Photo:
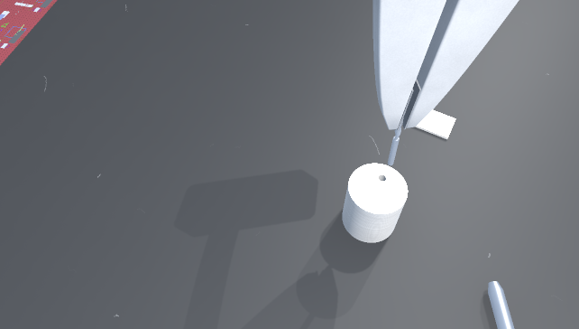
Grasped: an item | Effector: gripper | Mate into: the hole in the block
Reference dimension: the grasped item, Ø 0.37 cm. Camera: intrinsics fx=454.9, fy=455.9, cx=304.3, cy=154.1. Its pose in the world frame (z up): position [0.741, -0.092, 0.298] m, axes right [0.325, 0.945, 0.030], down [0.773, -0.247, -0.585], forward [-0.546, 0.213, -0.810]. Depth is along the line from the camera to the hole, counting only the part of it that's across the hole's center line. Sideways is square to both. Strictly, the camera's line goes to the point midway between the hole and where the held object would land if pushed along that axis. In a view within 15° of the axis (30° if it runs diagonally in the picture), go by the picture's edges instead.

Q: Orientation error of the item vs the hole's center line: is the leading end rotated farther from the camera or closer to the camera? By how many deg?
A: 1° closer
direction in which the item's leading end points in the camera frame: [0.01, 0.61, 0.79]
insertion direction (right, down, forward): [-0.03, 0.59, 0.81]
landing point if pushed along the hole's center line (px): x=385, y=178

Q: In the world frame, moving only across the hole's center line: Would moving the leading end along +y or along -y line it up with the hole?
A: -y
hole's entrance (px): x=382, y=178

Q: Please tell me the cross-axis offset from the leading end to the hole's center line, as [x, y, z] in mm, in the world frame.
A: [-0.8, -2.2, 0.0]
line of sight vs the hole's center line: 35°
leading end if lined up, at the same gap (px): x=386, y=163

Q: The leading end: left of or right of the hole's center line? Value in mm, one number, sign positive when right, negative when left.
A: 2

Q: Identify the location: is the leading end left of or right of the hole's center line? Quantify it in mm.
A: 2 mm right
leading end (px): x=390, y=163

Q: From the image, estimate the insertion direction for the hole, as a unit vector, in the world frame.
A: [0.00, 0.00, -1.00]
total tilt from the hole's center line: 3°
